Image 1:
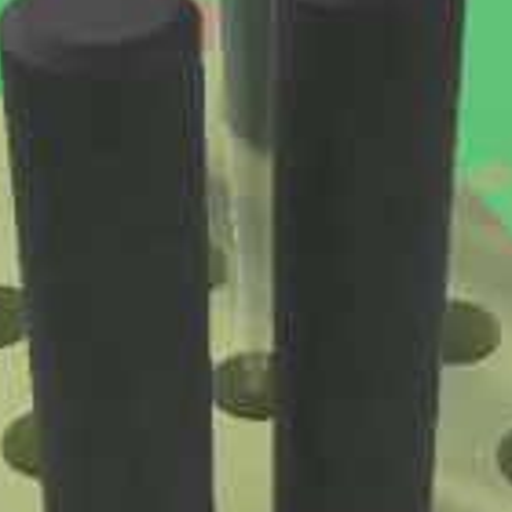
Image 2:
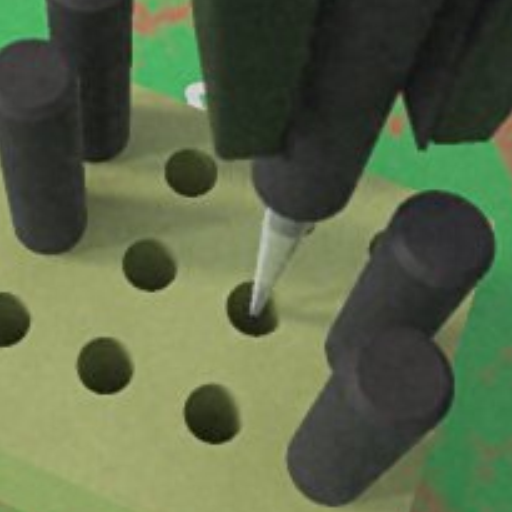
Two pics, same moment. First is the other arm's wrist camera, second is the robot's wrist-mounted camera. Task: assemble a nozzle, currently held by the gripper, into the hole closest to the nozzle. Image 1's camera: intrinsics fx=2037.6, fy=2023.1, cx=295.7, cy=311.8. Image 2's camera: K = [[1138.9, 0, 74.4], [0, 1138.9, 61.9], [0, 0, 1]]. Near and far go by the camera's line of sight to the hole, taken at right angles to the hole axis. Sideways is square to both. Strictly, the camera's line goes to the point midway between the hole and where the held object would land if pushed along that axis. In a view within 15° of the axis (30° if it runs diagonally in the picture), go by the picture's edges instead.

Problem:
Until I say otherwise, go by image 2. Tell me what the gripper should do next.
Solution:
It's lined up and straight, so slide it straight in.
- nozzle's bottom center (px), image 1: x=256, y=386
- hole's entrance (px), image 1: x=260, y=385
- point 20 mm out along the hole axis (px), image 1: x=258, y=126
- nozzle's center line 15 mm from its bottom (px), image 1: x=254, y=197
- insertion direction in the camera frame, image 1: [-0.01, 0.78, 0.62]
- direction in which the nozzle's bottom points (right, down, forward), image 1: [-0.01, 0.78, 0.63]
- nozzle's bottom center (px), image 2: x=255, y=311
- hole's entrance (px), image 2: x=254, y=308
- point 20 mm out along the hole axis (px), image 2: x=274, y=250
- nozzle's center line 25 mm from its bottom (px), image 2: x=281, y=236
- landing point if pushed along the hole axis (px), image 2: x=254, y=311
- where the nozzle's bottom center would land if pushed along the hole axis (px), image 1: x=256, y=388
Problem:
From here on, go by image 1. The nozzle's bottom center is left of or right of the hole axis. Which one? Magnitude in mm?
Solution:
0.3 mm left
